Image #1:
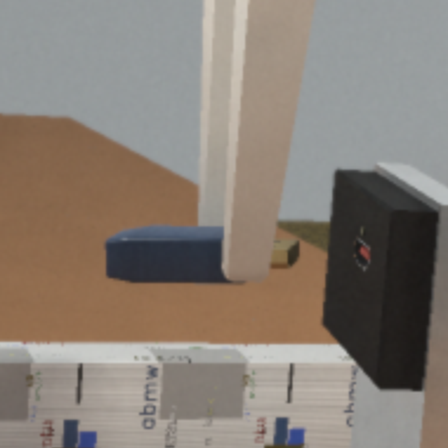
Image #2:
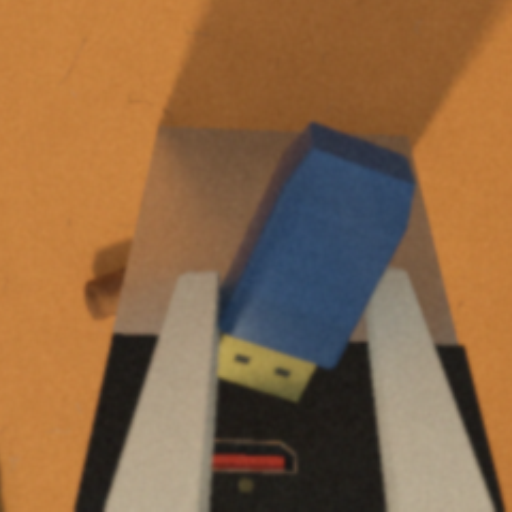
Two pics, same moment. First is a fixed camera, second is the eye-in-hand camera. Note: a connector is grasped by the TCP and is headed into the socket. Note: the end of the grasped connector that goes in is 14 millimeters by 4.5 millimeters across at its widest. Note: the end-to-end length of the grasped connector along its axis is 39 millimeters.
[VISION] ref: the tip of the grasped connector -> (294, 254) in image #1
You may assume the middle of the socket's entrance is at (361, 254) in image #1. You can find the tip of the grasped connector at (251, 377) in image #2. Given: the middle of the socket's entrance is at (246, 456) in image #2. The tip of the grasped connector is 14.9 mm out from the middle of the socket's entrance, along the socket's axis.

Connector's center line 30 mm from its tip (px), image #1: (157, 253)
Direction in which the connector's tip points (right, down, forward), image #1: [1.00, 0.01, -0.01]
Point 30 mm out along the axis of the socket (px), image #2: (253, 301)
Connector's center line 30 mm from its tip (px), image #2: (334, 208)
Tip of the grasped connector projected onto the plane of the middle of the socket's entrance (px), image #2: (247, 450)
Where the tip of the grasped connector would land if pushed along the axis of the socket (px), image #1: (361, 258)
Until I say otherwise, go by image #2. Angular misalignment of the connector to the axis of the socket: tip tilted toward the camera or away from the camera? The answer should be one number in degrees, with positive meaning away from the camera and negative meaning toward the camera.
-6
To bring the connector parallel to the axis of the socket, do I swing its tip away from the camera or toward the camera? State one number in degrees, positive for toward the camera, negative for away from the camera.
-6
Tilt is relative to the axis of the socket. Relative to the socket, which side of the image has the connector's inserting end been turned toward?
Left
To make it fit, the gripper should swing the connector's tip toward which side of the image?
Right
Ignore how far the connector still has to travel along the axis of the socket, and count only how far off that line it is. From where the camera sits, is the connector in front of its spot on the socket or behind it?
behind
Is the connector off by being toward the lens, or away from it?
Away from the lens, 1 mm.
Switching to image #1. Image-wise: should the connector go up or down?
Up
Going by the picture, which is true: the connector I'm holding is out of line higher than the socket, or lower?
lower
